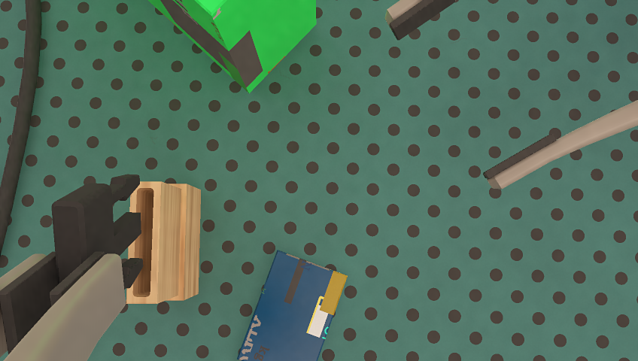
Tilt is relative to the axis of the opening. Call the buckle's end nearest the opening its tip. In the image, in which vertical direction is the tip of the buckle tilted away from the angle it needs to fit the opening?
Up

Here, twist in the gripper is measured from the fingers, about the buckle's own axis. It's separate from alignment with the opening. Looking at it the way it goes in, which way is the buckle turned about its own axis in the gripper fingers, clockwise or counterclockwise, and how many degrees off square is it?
3° clockwise

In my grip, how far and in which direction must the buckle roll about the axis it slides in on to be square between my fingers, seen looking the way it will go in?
3° counterclockwise

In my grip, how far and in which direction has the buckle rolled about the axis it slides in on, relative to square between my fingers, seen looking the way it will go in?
3° clockwise

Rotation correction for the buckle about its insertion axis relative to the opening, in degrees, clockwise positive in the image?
-3

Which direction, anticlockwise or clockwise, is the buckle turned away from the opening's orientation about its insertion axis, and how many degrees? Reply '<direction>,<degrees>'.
clockwise,3

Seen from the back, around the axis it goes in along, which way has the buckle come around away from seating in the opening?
Clockwise

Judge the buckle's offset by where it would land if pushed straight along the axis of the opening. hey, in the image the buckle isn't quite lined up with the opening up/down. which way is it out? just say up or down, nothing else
up

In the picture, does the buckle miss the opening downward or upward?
It misses upward in the picture.

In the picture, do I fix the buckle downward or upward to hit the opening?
Fix it downward in the picture.
